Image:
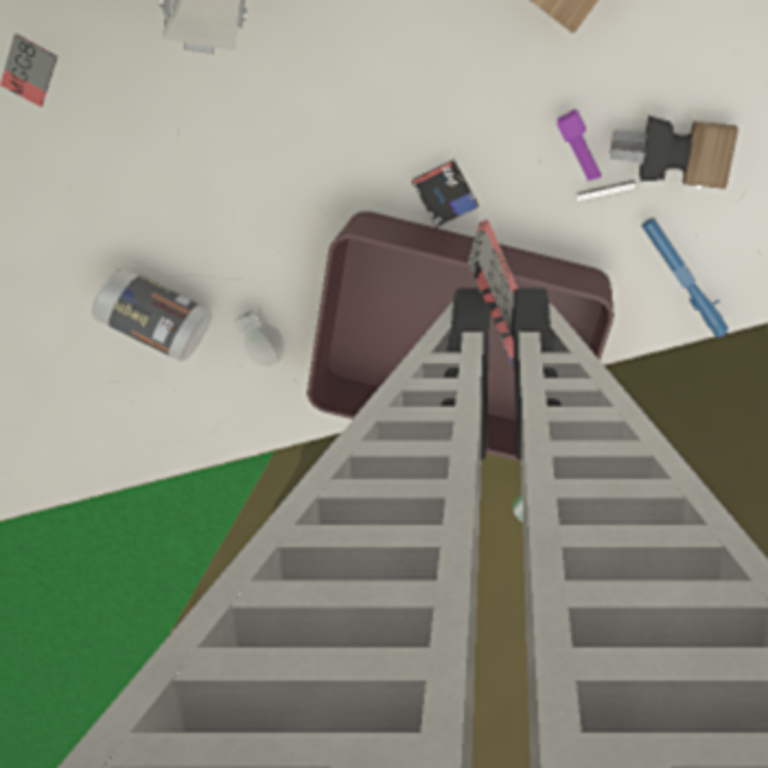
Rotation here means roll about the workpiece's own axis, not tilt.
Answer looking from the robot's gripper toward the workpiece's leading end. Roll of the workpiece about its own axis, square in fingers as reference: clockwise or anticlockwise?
anticlockwise

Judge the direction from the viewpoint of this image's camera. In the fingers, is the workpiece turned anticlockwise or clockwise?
anticlockwise

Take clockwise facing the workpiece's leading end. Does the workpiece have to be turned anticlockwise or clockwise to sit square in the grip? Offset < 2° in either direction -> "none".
anticlockwise

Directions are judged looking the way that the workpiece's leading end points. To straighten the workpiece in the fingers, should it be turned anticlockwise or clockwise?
clockwise
